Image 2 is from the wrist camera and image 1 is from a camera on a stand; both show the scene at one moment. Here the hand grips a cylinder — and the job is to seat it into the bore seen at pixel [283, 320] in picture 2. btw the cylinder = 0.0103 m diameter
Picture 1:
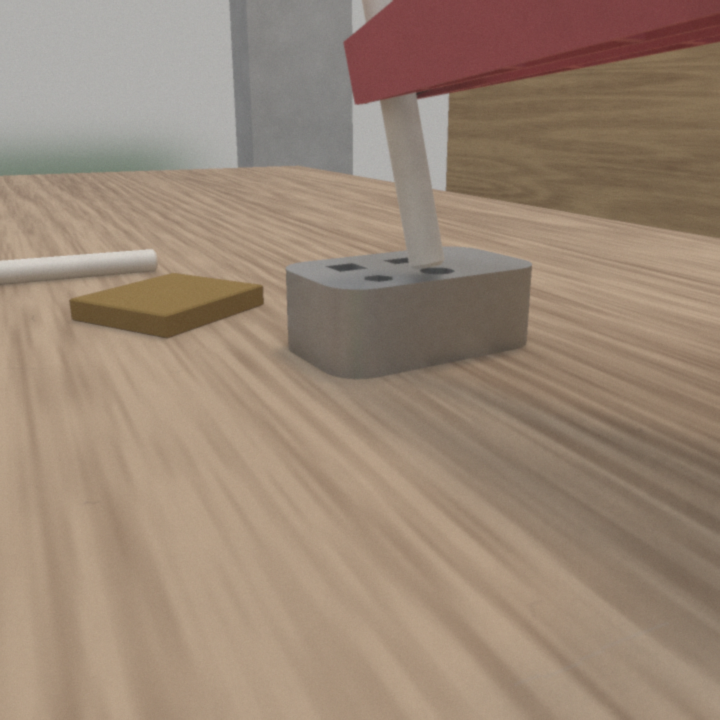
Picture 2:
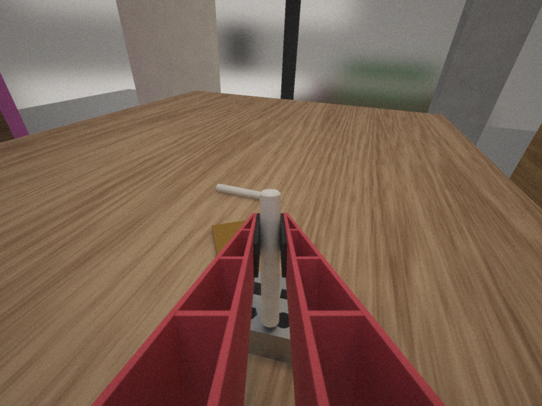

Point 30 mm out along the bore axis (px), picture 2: (286, 286)
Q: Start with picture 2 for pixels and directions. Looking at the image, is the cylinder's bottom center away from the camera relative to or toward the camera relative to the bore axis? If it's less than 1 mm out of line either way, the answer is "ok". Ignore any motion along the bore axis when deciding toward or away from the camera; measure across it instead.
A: Toward
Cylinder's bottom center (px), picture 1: (427, 266)
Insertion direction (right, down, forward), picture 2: [-0.04, 0.85, 0.53]
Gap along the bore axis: 2.8 mm
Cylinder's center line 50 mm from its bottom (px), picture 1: (396, 90)
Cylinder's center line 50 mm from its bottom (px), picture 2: (270, 245)
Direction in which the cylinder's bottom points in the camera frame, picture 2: [0.00, 0.95, 0.32]
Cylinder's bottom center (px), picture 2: (270, 322)
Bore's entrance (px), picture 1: (436, 270)
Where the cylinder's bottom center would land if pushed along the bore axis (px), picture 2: (270, 325)
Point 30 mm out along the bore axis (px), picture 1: (440, 168)
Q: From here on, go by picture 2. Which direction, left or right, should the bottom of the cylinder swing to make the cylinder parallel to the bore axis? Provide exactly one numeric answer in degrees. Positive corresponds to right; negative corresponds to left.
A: -3
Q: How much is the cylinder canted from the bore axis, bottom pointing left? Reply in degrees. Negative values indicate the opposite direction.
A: -3
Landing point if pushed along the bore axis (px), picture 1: (427, 276)
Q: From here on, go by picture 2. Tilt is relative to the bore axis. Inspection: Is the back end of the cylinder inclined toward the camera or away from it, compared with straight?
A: The back end is inclined 13° away from the camera.
